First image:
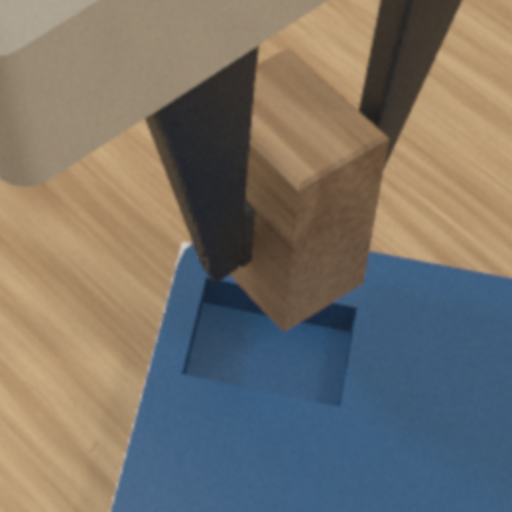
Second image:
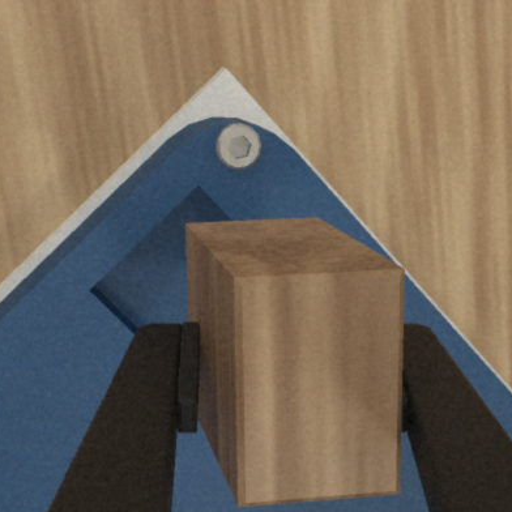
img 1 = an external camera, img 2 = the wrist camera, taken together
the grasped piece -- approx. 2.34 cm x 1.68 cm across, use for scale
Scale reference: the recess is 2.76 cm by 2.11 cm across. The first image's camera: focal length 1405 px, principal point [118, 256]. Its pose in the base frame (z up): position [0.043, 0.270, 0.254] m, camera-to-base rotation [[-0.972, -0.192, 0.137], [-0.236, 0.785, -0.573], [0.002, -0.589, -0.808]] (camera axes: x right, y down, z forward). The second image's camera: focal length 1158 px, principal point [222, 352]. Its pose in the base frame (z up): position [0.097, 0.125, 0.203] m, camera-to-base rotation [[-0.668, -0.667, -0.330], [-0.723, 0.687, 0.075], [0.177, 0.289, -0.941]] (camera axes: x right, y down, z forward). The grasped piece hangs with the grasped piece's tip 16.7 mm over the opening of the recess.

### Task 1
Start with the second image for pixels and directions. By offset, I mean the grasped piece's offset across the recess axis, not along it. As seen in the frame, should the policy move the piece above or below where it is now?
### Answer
Below
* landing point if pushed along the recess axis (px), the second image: [228, 280]
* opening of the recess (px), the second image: [210, 305]
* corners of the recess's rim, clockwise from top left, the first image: [205, 277], [357, 307], [340, 407], [181, 374]
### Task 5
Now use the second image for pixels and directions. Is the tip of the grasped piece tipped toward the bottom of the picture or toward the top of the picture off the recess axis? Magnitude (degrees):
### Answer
2° down
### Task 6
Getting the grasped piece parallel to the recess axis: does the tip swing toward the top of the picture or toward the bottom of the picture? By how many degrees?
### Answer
2° up
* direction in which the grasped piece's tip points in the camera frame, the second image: [-0.16, -0.25, 0.95]
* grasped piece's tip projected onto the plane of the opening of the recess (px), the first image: [270, 318]
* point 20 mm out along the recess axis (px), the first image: [281, 274]
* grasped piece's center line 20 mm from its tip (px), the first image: [286, 187]
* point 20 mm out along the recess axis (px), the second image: [236, 345]
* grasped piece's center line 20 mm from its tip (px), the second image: [285, 348]
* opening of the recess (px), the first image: [270, 340]
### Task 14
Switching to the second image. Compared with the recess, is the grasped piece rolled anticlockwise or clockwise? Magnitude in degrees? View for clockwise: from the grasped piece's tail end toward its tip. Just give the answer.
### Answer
42° clockwise
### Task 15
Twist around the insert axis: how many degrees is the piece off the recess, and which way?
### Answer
42°, clockwise
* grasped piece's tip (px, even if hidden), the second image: [252, 310]
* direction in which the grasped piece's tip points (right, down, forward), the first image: [0.03, 0.61, 0.79]
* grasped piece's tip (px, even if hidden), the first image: [279, 263]
